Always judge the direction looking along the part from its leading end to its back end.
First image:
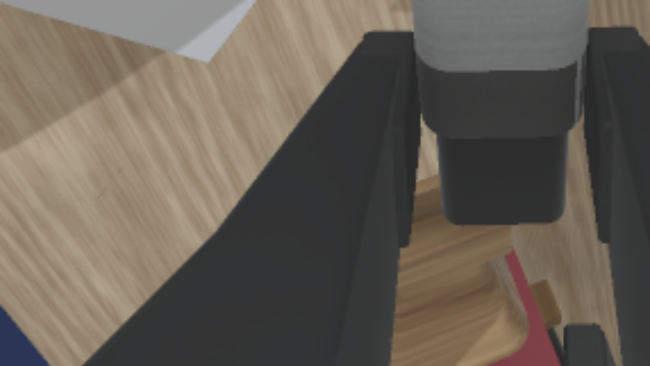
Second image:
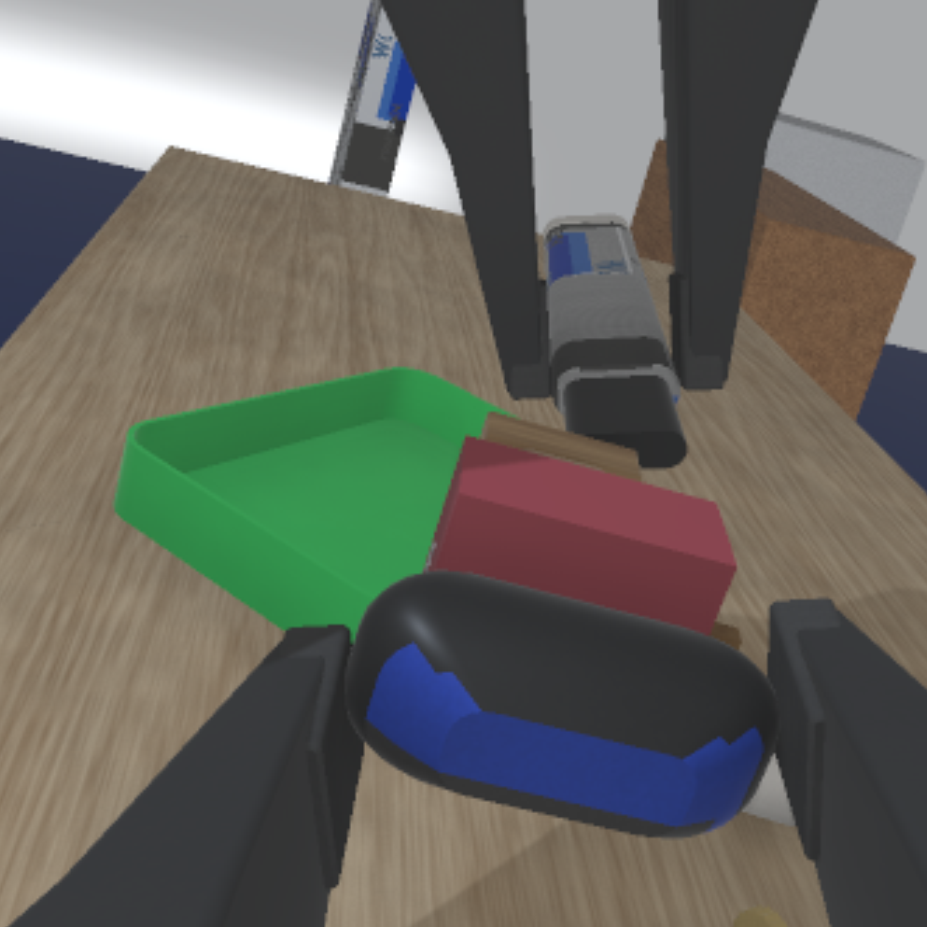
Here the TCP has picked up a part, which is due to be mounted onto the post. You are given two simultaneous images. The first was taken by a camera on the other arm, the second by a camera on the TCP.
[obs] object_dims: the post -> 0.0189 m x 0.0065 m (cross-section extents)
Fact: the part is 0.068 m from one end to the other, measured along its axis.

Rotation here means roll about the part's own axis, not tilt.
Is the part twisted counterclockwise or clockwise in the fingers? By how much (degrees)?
Counterclockwise, 20 deg

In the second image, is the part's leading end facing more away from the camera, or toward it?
Away
